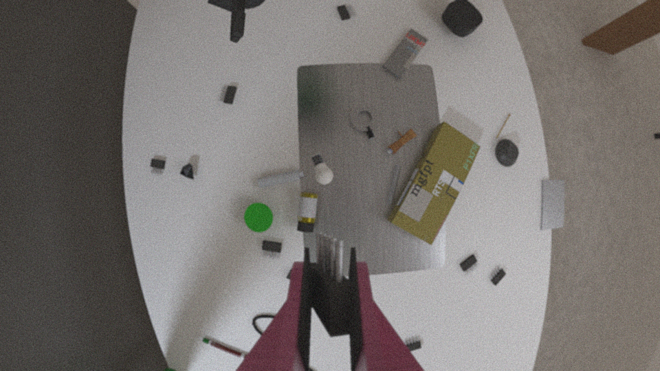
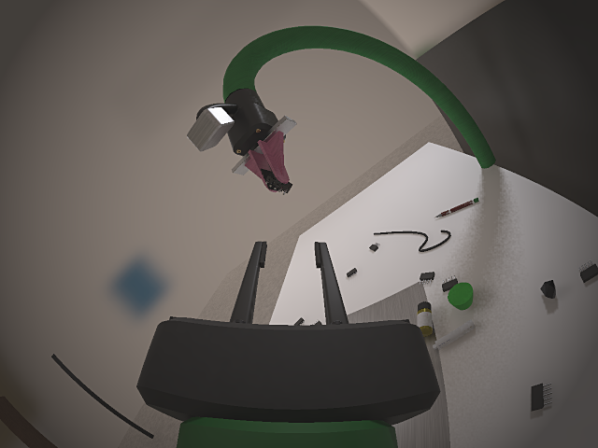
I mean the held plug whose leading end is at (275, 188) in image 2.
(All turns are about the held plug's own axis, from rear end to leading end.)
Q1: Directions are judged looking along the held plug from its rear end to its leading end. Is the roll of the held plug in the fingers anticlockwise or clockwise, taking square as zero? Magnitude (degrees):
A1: clockwise, 15°
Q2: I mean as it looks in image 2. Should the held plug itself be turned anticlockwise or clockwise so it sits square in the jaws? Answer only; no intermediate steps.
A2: clockwise
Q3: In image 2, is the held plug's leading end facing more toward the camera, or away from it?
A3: toward
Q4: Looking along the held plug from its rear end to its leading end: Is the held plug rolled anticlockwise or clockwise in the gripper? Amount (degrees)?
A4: clockwise, 15°
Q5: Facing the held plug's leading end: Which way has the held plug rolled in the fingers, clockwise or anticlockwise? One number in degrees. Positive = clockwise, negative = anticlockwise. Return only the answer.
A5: -15
